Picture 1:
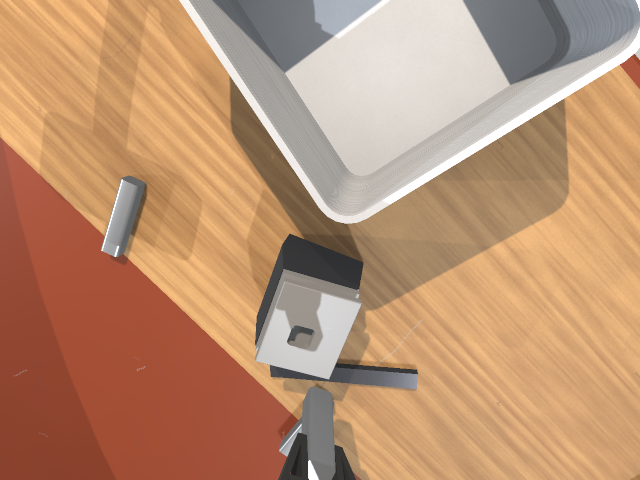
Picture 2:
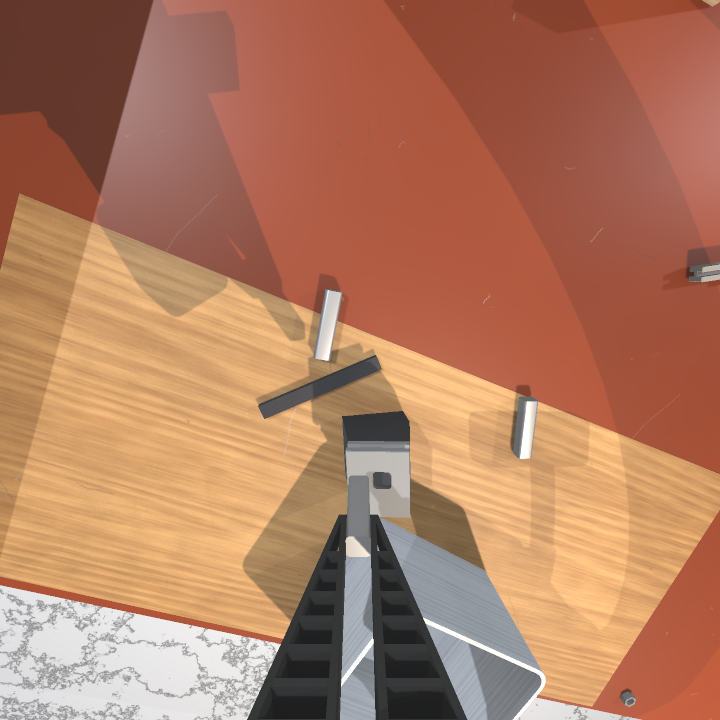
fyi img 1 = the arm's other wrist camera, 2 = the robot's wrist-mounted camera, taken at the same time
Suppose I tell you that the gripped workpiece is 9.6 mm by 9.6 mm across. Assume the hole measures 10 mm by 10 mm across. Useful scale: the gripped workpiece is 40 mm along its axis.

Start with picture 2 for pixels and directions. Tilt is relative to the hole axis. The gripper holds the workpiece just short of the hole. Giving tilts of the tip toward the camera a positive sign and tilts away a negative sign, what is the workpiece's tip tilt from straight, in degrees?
+2°

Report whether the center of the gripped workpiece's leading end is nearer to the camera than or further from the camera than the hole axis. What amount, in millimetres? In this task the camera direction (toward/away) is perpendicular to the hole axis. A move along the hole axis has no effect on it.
Nearer, 9.6 mm

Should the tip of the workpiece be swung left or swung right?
It should be swung right.

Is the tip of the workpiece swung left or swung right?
It's swung left.
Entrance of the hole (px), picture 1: (301, 337)
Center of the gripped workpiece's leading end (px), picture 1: (317, 399)
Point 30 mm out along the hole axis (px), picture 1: (305, 382)
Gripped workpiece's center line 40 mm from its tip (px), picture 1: (317, 474)
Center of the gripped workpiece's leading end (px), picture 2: (358, 484)
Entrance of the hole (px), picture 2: (382, 480)
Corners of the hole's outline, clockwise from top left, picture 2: (372, 472), (391, 472), (391, 489), (372, 488)
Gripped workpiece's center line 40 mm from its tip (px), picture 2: (358, 546)
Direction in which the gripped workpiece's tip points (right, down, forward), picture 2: [0.00, -0.31, 0.95]
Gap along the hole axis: 22.6 mm
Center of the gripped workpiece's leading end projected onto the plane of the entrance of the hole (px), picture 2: (363, 461)
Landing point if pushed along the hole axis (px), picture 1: (313, 364)

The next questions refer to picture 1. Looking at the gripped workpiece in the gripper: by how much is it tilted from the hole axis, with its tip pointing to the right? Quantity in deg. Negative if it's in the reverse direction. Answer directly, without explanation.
4

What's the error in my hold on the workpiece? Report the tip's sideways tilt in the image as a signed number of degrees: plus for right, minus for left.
4°
